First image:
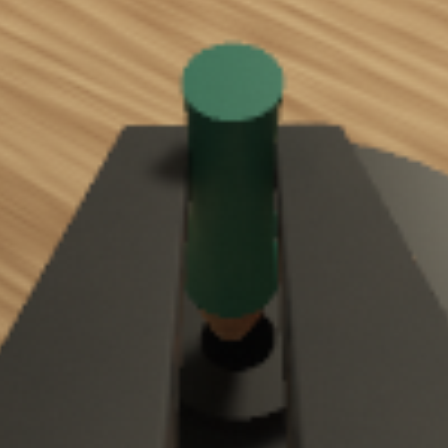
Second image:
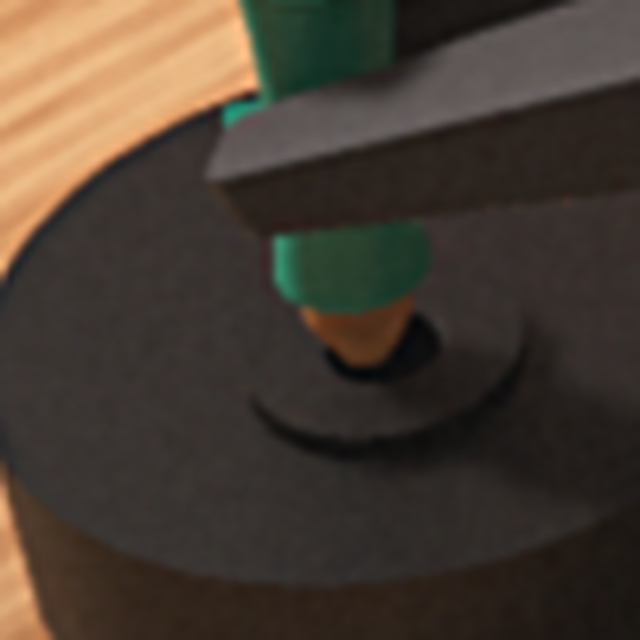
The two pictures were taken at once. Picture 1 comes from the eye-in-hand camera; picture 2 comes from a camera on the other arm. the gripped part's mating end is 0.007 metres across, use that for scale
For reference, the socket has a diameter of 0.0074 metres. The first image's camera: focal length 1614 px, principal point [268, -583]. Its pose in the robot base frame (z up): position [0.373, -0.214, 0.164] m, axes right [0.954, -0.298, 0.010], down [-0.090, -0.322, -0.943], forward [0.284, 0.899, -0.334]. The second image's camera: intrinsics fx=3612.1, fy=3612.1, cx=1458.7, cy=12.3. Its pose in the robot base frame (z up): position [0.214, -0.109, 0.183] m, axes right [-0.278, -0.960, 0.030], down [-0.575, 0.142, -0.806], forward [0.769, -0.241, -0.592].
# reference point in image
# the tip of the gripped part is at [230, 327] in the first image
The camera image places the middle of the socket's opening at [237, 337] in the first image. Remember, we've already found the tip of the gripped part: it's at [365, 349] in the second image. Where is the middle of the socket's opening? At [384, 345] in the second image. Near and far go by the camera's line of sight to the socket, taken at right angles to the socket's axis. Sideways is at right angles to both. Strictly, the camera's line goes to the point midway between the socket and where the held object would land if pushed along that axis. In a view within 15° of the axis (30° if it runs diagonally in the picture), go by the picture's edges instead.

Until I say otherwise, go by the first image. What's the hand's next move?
Tilt the gripped part's upper end 2° farther from the camera, pivoting on its tip. Move the gripped part 0.0007 m right and 0.0010 m closer to the camera. Then slide it straight in.
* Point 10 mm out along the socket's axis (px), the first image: [238, 262]
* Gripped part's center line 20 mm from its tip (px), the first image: [232, 181]
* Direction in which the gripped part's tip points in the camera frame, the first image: [-0.01, 0.93, 0.37]
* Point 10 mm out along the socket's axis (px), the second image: [361, 230]
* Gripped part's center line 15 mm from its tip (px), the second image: [340, 174]
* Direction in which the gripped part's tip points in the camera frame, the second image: [-0.07, 0.81, 0.59]
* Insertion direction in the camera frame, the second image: [-0.03, 0.81, 0.59]
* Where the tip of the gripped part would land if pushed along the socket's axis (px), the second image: [366, 351]
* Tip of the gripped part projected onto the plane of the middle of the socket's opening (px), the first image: [230, 328]
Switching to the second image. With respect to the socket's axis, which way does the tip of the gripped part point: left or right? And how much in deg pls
2° left
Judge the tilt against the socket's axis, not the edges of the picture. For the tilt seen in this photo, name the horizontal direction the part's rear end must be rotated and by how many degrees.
Left, 2°
